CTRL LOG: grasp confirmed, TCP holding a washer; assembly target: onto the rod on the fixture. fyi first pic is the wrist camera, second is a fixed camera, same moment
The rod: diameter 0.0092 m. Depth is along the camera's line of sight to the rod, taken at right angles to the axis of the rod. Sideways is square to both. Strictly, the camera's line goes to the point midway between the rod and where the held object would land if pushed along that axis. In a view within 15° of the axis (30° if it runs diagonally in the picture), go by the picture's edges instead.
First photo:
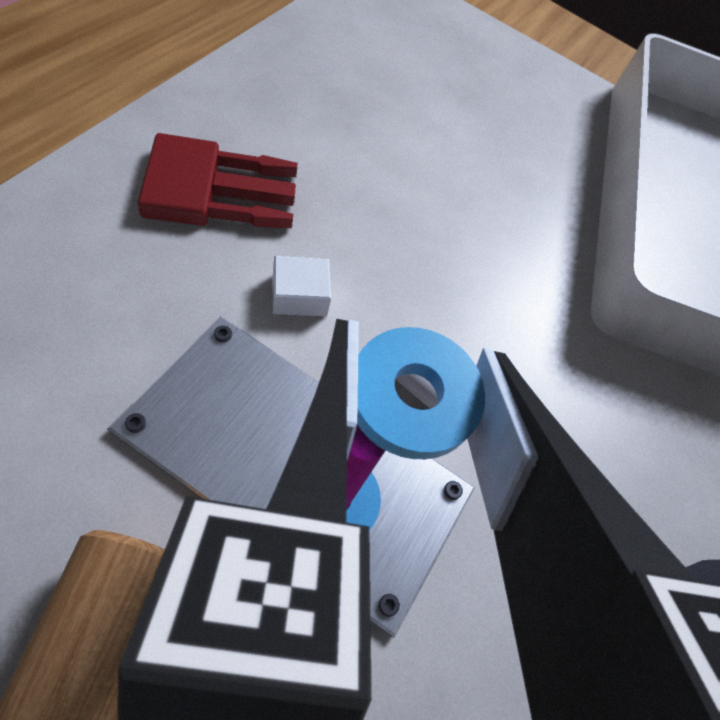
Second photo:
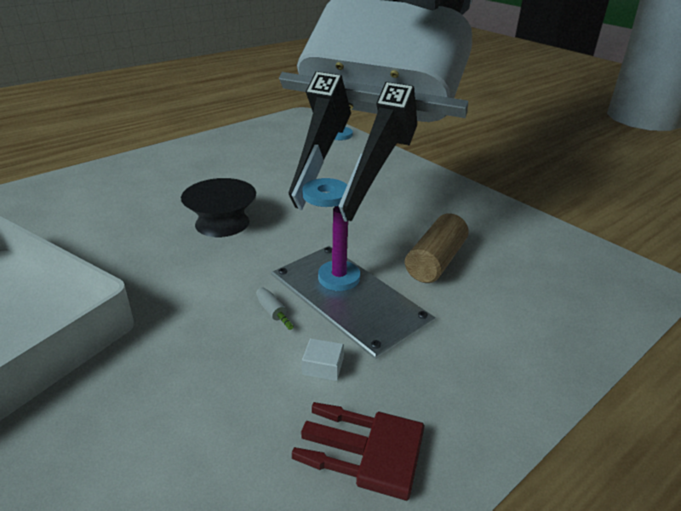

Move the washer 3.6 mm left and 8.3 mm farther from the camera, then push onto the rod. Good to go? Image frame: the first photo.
No. That move goes the wrong way. Shift the washer 3.6 mm left and 8.3 mm closer to the camera. Then guide it straight on.
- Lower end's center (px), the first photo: [413, 396]
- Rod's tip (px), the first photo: [366, 438]
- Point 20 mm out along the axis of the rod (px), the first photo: [389, 397]
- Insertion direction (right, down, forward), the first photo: [-0.19, 0.47, 0.86]
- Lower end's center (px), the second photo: [326, 195]
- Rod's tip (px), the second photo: [340, 209]
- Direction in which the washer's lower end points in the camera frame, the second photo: [-0.02, 0.82, 0.57]
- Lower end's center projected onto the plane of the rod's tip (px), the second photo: [326, 211]
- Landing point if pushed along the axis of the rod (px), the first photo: [400, 416]
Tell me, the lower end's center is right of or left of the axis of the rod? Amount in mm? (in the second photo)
Left, 8.5 mm
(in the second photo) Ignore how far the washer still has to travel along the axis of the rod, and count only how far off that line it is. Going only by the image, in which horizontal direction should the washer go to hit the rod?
Rightward
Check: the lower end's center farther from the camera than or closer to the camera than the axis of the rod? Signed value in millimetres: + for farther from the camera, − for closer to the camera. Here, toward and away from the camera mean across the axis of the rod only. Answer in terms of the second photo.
-3.1
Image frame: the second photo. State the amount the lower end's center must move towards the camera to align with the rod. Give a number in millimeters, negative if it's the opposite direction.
-3.1
